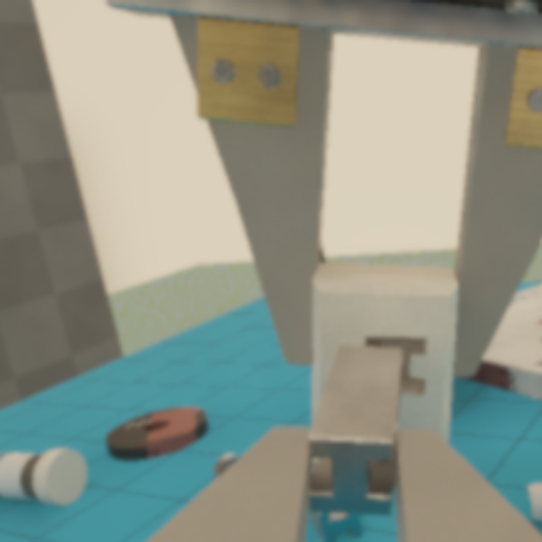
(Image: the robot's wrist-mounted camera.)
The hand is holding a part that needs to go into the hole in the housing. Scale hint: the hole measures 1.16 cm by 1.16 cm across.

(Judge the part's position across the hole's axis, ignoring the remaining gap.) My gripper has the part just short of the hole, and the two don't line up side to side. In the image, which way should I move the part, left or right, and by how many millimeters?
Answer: Right, 4.7 mm
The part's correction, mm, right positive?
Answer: 4.7 mm
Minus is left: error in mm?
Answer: -4.7 mm
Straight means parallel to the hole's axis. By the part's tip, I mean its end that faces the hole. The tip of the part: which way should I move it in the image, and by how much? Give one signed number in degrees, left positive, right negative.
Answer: 3°
